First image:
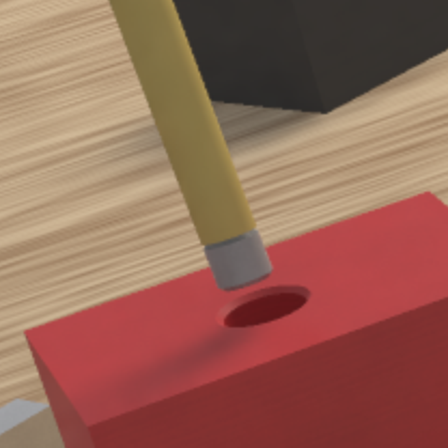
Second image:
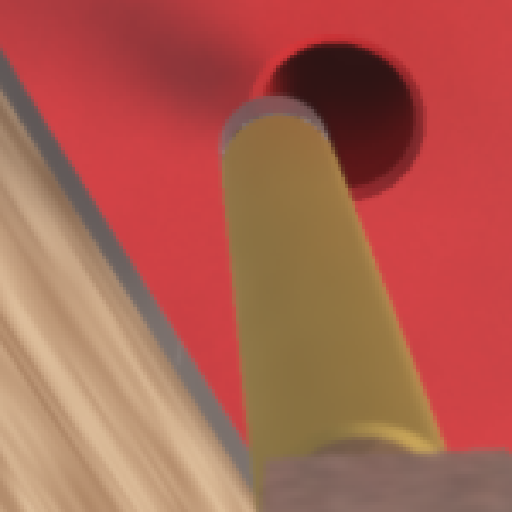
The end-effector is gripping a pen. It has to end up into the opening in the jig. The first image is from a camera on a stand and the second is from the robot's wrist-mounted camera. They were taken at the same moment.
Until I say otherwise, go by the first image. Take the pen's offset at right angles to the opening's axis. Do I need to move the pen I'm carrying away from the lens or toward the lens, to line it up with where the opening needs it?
I need to move it away from the lens.
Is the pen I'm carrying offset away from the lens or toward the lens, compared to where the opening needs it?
It's offset toward the lens.
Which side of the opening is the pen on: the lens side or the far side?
the lens side
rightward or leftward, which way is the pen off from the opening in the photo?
leftward
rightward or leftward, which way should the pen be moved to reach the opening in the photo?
rightward
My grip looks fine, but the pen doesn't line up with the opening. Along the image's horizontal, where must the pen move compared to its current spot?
To the right of it.
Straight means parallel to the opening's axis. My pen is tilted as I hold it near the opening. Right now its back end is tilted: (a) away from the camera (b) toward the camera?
a
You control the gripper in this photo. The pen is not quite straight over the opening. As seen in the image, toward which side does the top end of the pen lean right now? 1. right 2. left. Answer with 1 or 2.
2
